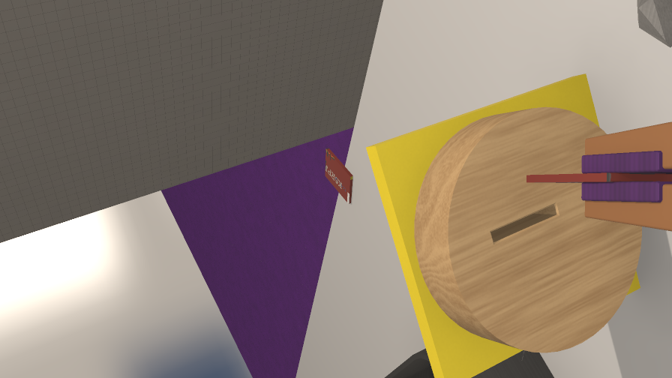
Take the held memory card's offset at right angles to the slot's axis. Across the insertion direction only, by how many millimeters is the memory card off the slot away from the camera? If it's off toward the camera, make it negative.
+2 mm
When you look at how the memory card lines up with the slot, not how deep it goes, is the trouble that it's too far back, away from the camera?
Yes
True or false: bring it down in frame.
True
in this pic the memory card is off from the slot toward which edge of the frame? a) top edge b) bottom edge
a
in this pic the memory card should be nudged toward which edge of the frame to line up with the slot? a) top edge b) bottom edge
b
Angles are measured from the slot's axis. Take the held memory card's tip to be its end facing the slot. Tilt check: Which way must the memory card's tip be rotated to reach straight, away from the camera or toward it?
The tip must be rotated 2° toward the camera.
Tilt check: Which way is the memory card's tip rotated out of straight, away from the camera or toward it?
The tip is rotated 2° away from the camera.
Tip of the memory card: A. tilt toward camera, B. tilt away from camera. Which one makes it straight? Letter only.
A
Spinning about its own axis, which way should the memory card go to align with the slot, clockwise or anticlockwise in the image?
It should go anticlockwise.
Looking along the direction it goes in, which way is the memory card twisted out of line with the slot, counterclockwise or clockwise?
It's twisted 19° clockwise out of line.
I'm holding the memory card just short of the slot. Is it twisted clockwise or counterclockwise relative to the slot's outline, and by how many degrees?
Clockwise, 19 degrees.
